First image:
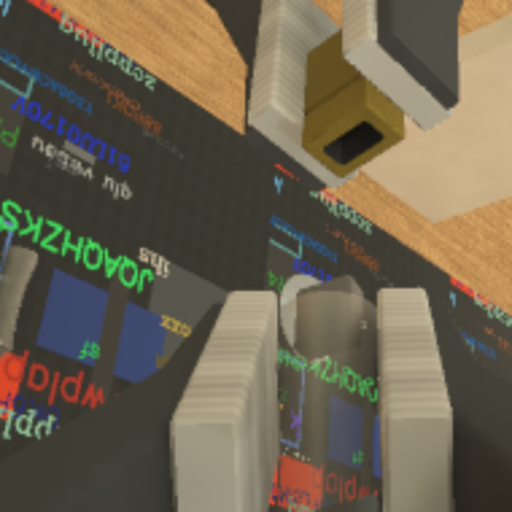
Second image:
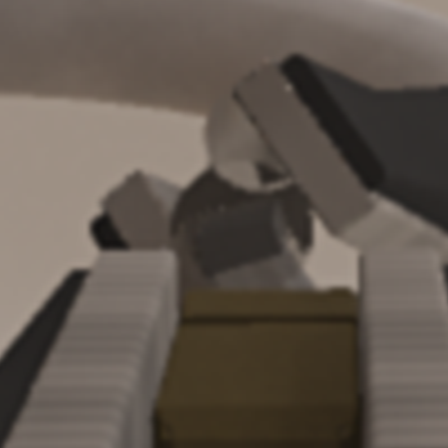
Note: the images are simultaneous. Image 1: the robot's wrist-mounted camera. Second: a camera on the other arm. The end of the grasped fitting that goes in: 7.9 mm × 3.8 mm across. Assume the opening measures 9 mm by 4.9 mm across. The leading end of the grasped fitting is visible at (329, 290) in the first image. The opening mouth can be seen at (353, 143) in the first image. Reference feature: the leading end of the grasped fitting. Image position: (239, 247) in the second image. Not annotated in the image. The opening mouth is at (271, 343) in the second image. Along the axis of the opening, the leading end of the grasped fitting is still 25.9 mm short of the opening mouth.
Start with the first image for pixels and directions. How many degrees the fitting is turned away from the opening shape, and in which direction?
17° clockwise

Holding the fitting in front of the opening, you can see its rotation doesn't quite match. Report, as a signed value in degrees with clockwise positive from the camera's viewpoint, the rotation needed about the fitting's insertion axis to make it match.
-17 degrees

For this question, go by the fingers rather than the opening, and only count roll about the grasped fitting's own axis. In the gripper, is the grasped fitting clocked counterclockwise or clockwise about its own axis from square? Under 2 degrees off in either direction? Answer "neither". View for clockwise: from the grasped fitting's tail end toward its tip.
Counterclockwise

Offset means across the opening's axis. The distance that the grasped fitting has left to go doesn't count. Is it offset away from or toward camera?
Away

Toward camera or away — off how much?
2.6 mm away from the camera.

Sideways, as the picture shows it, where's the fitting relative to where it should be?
Too far left

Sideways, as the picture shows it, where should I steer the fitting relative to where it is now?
Further right

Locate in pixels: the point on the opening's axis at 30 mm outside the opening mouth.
(353, 302)

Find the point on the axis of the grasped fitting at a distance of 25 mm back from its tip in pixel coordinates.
(325, 466)

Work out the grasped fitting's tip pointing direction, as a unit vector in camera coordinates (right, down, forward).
[-0.04, -0.66, 0.75]

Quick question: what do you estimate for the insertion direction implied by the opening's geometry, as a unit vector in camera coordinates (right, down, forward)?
[-0.04, -0.66, 0.75]

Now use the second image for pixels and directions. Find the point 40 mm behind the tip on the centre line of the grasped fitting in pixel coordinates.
(258, 148)

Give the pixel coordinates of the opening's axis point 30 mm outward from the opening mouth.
(283, 233)

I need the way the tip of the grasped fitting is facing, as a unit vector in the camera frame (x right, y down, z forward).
[0.03, 0.17, -0.98]

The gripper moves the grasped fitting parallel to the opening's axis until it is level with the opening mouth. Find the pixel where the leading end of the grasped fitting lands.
(219, 345)

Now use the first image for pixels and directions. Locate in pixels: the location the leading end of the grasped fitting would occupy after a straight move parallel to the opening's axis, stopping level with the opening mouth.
(332, 156)

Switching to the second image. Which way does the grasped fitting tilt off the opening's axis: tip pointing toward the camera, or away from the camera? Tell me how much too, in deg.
0 degrees

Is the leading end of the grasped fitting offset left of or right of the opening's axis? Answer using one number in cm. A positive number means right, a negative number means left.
-0.40

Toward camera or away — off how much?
0.8 mm away from the camera.

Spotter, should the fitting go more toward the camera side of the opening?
Yes
